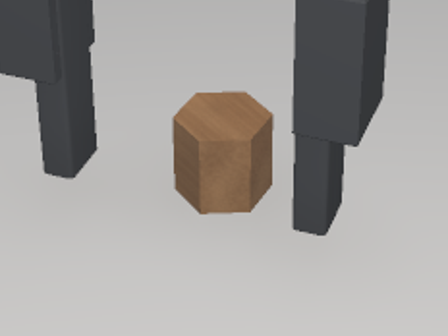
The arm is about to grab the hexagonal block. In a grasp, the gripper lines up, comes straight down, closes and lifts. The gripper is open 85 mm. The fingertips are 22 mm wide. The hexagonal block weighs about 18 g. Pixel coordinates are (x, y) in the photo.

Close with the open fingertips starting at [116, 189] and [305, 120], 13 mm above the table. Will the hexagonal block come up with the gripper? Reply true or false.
true
